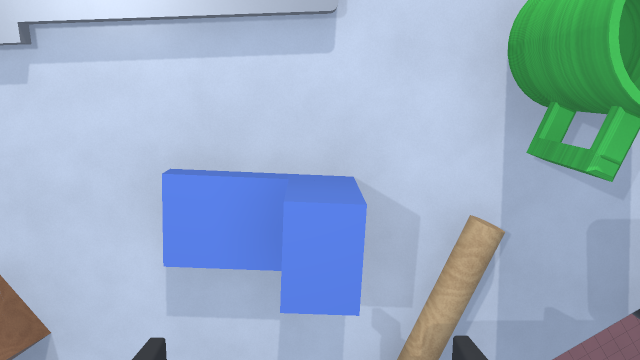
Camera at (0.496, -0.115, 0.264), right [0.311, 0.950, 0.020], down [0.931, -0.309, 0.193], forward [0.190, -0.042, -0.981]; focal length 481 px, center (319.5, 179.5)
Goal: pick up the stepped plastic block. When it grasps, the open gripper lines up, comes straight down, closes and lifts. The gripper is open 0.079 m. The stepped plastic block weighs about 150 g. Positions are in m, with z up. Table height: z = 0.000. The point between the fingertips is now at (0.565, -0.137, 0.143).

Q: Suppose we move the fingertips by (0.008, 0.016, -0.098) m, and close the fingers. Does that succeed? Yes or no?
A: Yes

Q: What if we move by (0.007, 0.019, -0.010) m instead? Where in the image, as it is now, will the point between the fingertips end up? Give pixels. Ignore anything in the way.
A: (378, 336)

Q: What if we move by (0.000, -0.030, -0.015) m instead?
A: (217, 354)

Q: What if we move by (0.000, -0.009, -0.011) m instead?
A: (280, 342)

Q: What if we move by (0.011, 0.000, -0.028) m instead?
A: (320, 336)
